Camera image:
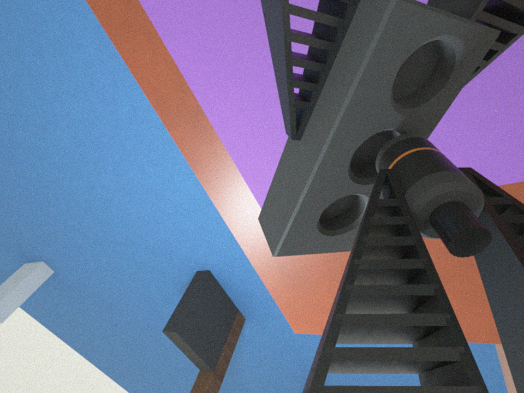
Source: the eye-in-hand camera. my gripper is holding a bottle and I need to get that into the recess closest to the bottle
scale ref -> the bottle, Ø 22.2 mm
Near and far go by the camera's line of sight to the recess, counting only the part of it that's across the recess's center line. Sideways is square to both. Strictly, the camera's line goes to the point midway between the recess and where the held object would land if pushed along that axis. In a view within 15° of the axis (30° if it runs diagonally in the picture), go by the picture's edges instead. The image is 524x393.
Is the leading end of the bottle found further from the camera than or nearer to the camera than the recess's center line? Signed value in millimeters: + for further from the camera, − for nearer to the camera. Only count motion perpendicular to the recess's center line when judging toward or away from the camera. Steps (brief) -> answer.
Leading end at (402, 157), recess at (379, 158)
Gap along the axis ≈ 3.3 mm
Pushed straight in, it lands at (397, 152)
Its miss has a component of 7.3 px further from the camera
Scale that way ≈ 1.49 px/mm
Offset = 7.3 / 1.49 = 4.9 mm
Final answer: 4.9
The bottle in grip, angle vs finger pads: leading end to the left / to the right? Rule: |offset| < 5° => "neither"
neither
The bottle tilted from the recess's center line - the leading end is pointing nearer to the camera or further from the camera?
Further
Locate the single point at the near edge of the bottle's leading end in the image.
(389, 142)
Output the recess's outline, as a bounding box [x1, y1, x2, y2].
[352, 132, 406, 181]
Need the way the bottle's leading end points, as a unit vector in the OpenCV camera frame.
[0.02, -0.56, 0.83]
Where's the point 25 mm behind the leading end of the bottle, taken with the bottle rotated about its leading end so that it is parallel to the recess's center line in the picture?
(445, 197)
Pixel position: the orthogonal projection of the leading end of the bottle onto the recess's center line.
(383, 163)
